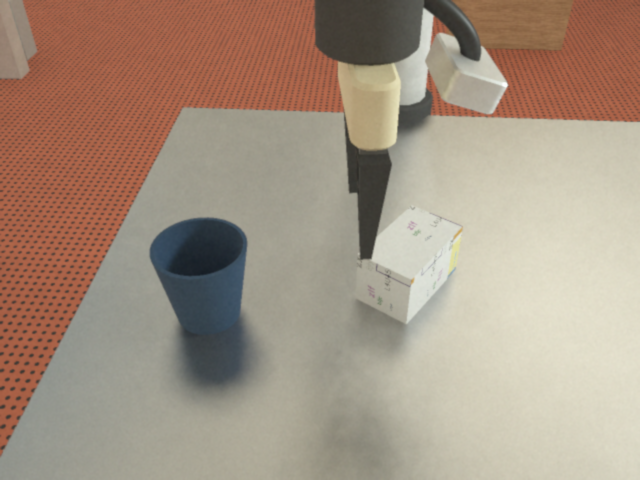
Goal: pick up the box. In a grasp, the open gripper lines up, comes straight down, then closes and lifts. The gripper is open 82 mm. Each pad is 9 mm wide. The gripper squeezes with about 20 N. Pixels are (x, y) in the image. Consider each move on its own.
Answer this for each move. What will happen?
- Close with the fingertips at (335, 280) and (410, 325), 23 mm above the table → The fingers miss it, and close on air.
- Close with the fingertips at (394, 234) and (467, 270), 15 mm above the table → It's held firmly, and lifts cleanly.
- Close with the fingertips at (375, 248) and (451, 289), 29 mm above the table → It's held firmly, and lifts cleanly.
